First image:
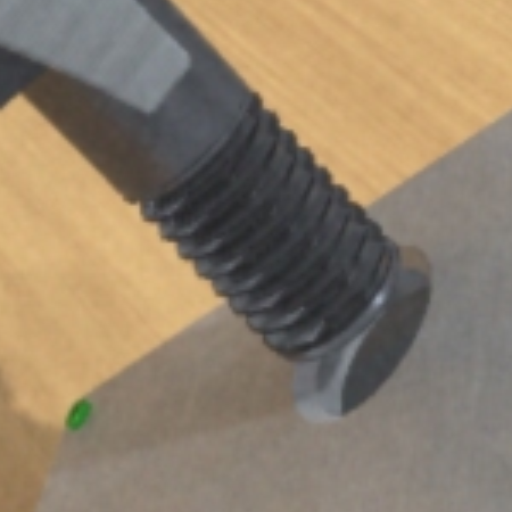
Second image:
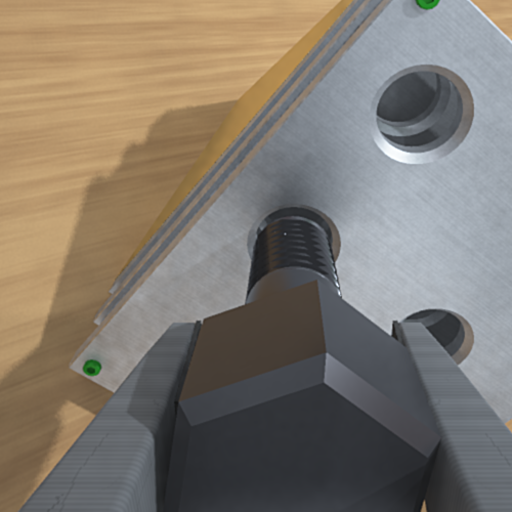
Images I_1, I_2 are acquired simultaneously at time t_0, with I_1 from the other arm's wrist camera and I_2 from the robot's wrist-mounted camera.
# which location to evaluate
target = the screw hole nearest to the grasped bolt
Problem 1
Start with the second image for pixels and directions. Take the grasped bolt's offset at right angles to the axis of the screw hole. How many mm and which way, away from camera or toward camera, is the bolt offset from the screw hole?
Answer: 1.3 mm toward the camera.
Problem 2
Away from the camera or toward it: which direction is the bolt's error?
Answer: Toward the camera.
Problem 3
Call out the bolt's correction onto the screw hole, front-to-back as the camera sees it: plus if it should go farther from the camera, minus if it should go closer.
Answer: +1.3 mm
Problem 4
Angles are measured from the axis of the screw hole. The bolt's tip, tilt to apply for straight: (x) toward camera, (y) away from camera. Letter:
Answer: x
